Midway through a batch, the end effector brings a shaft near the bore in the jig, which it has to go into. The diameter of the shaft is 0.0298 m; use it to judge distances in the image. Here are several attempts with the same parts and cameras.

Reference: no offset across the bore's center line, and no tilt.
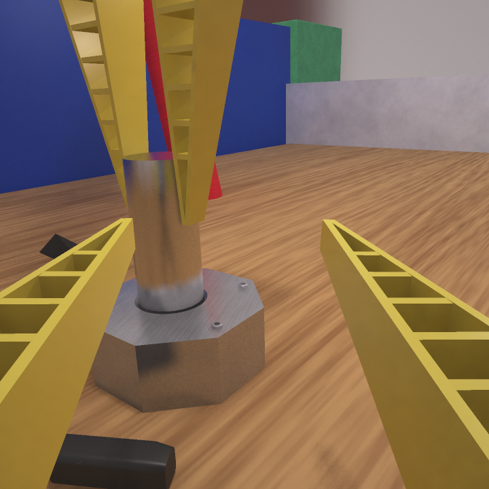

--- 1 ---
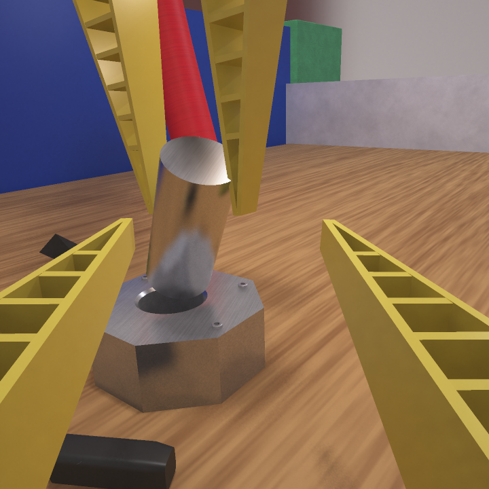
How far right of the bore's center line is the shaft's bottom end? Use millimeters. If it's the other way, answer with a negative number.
+4.3
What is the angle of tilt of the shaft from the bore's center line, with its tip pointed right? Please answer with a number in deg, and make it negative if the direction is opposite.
-10
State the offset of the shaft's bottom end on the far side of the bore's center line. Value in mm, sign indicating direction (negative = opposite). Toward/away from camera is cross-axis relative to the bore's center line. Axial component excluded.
+3.9
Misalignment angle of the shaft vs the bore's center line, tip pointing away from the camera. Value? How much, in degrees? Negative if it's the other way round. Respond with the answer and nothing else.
+29
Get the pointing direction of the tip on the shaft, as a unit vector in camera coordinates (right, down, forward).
[-0.23, 0.70, 0.68]

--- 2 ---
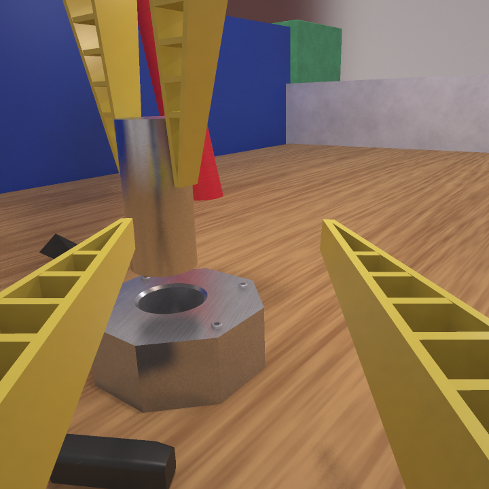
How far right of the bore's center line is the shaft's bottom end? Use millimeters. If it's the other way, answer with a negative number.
-1.7
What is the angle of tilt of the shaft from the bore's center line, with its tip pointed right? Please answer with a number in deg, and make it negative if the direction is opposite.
0
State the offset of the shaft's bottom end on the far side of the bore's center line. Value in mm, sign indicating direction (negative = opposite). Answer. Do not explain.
+1.9
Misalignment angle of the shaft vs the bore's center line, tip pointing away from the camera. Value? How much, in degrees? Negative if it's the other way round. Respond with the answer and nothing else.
0
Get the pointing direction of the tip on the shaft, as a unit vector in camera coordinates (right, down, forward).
[0.03, 0.95, 0.31]

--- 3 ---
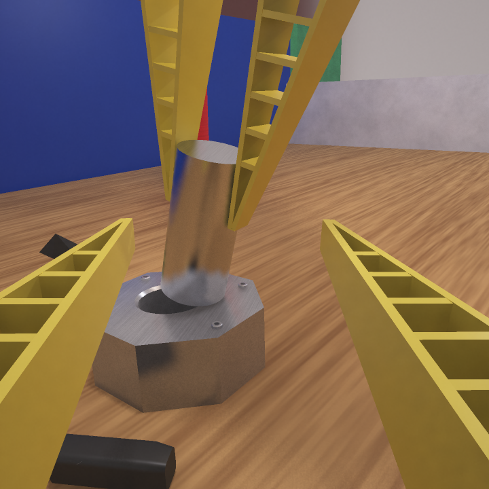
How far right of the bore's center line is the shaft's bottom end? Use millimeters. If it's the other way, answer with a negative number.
+10.3
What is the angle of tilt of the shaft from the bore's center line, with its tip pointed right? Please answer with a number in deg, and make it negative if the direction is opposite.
-10
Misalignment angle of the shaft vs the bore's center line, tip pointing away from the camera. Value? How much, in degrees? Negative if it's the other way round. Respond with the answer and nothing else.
+11
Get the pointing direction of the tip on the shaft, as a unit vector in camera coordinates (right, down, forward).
[-0.18, 0.88, 0.44]

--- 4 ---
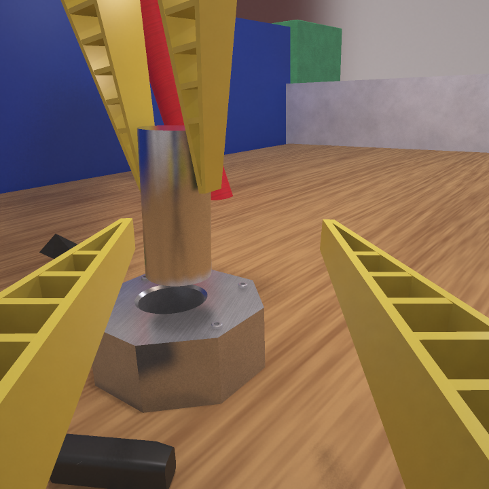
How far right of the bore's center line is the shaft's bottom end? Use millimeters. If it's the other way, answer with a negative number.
+4.3
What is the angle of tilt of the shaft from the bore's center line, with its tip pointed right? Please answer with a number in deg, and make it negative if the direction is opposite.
-2
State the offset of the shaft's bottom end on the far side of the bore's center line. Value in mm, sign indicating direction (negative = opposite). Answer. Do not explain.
+0.8
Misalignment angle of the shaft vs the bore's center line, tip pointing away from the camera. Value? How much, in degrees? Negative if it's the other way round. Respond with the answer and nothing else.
+1
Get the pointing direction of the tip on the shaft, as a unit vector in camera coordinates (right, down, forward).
[-0.02, 0.95, 0.32]

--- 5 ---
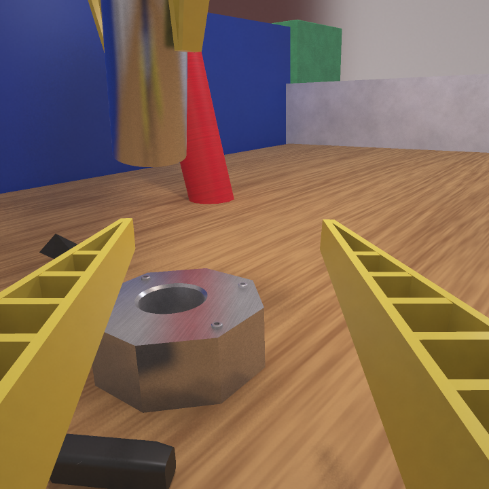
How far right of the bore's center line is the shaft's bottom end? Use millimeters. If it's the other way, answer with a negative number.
-3.6
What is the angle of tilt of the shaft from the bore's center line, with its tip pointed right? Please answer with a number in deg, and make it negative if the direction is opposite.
-3
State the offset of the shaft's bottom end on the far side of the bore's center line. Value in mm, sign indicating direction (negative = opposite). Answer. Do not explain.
-1.2
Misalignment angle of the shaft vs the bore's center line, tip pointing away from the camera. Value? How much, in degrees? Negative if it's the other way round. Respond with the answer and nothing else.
+14
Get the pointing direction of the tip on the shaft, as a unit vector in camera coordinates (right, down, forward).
[-0.08, 0.86, 0.51]
